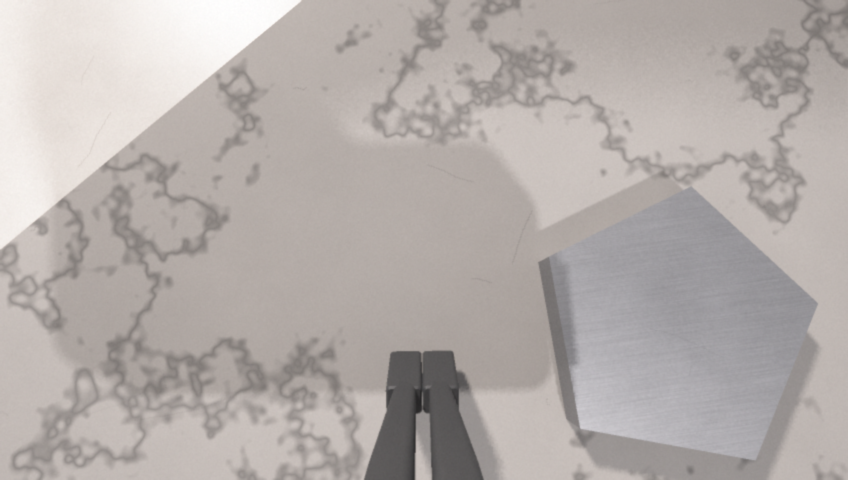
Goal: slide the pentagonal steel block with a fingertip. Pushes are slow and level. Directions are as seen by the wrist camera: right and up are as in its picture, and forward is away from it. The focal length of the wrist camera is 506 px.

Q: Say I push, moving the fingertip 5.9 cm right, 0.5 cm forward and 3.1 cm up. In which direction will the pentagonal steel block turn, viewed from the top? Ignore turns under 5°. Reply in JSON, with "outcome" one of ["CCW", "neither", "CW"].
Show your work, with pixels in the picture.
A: The push goes from [422, 362] to [625, 252].
In the picture, it goes mostly right.
The center of mass is at [667, 323].
The push's line passes above the center of mass.
Pushing right, above the center of mass, turns it clockwise.
Answer: {"outcome": "CW"}
